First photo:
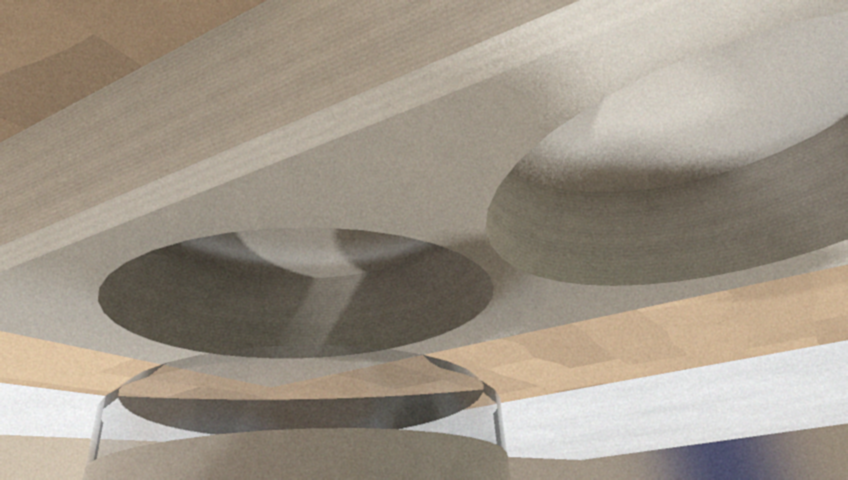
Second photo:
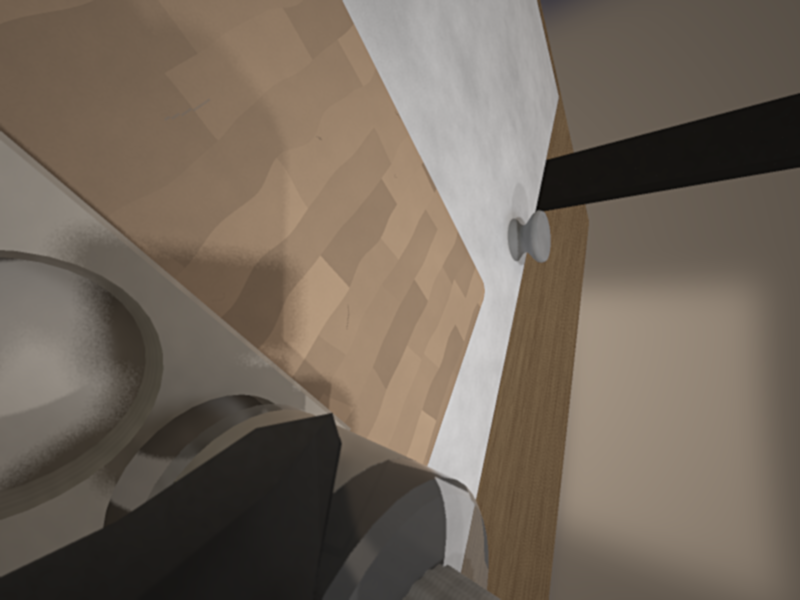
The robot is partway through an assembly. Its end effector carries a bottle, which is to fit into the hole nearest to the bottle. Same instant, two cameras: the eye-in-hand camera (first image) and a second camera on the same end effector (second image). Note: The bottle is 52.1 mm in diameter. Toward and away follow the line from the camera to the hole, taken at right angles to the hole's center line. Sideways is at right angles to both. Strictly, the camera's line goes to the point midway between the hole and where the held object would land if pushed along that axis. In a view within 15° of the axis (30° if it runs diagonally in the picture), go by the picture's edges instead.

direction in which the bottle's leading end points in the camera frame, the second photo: [-0.75, -0.03, 0.67]
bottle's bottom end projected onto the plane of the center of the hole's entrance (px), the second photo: [228, 482]
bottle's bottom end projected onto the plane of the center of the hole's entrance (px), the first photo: [309, 314]
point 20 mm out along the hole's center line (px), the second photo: [256, 513]
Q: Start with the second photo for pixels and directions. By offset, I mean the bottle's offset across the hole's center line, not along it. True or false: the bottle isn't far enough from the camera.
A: False
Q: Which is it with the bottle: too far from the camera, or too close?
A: Too far from the camera, 0.7 mm.
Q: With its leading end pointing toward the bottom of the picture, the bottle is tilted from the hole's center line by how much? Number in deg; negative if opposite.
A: -4
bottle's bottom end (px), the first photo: [310, 403]
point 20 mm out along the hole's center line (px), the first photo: [307, 456]
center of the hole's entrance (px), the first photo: [307, 310]
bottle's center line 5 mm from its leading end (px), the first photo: [309, 440]
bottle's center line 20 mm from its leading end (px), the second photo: [286, 533]
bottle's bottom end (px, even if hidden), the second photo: [249, 497]
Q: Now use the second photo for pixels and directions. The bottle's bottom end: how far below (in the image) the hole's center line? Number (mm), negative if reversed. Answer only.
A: -1.8
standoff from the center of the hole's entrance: 12.8 mm
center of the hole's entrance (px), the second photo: [222, 487]
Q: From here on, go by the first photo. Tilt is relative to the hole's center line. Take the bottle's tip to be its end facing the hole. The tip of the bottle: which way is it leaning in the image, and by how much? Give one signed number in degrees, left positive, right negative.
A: -2°
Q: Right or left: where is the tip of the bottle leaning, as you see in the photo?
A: right
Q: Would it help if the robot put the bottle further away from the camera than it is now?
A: No
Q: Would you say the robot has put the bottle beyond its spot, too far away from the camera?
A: Yes
